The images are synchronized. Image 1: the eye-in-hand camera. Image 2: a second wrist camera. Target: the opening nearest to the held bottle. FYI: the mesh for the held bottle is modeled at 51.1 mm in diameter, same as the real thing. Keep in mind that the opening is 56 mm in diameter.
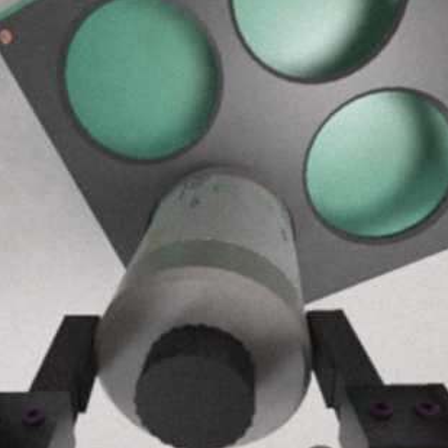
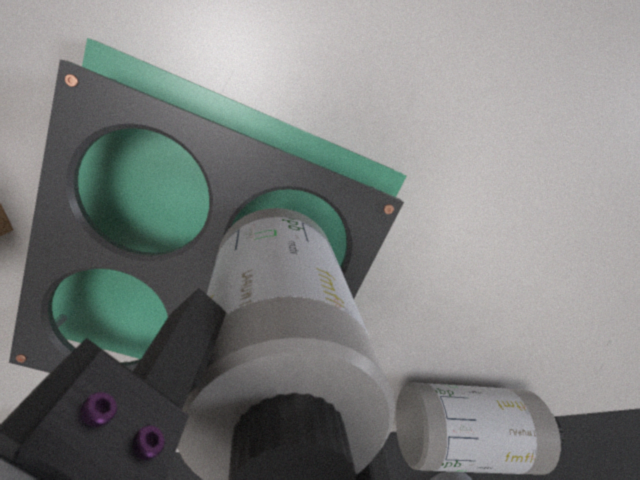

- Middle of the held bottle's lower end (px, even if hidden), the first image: (223, 230)
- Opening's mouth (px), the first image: (219, 242)
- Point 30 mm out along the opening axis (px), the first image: (219, 273)
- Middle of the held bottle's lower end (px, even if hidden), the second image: (275, 260)
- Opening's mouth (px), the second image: (288, 249)
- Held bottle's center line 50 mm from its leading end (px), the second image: (280, 328)
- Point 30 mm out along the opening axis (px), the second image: (288, 280)
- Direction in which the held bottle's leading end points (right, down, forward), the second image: [-0.13, -0.39, 0.91]
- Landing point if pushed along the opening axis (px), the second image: (275, 256)
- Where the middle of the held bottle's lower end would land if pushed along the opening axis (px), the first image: (223, 226)
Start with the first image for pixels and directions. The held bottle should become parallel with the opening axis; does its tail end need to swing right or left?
Right
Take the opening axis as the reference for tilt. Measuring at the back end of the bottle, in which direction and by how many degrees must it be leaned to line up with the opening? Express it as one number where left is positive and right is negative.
-3.7°
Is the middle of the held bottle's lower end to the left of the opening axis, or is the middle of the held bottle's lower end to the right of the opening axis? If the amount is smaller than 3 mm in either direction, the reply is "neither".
neither
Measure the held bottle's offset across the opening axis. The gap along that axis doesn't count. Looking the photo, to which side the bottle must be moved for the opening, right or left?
Left
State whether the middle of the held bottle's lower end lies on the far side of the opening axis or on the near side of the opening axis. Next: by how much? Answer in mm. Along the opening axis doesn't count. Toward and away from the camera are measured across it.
Near side, 6 mm
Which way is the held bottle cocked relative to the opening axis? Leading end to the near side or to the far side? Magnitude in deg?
Near side, 1.1°
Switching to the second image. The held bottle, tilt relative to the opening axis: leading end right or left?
Left
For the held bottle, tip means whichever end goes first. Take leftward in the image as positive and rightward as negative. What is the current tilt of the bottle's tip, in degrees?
3.5°
